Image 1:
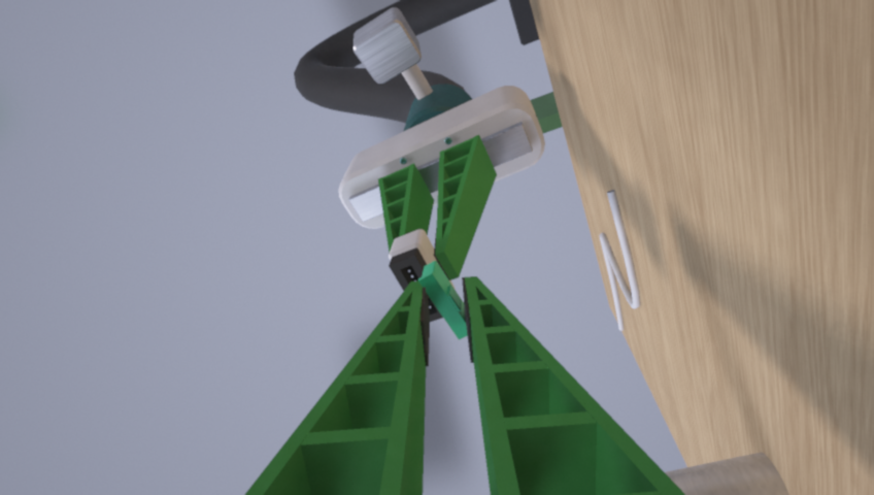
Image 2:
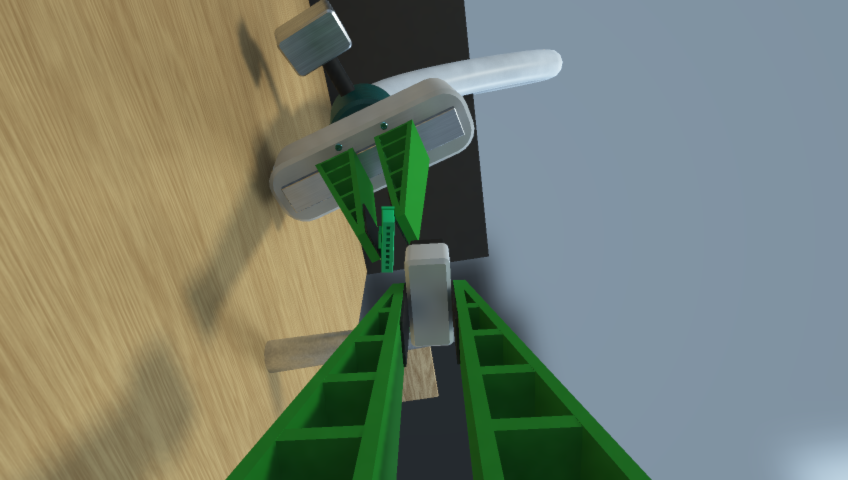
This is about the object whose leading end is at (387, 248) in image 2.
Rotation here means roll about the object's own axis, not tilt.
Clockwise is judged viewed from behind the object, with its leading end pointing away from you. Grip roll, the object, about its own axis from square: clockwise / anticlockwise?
Anticlockwise
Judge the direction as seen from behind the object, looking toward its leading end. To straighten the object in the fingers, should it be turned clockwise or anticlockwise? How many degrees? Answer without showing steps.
Clockwise, 27°
